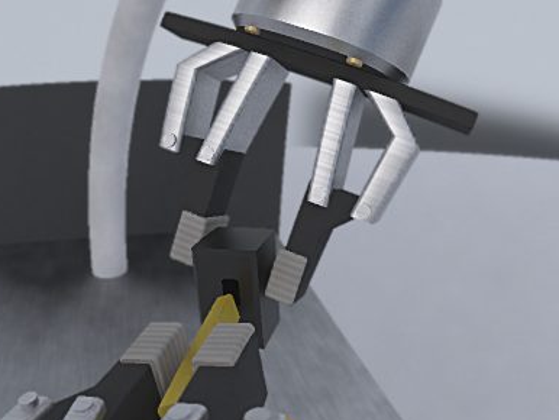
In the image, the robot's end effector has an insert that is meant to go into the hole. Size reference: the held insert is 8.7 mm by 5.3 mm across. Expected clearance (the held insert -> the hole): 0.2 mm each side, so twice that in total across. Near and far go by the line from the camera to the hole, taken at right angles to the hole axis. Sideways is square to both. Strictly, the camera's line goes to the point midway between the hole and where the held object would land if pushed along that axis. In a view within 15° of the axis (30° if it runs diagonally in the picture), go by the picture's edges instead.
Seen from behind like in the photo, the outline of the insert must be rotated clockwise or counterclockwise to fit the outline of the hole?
clockwise

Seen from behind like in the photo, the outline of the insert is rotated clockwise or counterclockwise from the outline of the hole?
counterclockwise

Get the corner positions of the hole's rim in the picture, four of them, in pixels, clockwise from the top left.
(221, 278), (238, 279), (240, 306), (224, 304)

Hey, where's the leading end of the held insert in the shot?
(228, 308)

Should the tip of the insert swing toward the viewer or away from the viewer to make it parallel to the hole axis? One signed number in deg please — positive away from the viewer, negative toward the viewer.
-12

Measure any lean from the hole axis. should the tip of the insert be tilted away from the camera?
no

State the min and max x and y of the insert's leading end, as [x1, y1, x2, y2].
[215, 293, 240, 323]

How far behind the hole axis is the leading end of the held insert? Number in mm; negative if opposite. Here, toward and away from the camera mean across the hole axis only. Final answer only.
3

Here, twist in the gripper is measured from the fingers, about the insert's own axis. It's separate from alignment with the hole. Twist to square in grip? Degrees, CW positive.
+12°

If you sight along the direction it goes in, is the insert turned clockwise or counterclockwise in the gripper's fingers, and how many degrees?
Counterclockwise, 12 degrees

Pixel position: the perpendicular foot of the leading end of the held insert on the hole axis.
(227, 297)

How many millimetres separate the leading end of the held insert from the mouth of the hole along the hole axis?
3 mm

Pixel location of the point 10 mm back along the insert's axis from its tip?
(222, 320)

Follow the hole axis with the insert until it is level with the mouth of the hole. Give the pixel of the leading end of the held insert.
(231, 303)
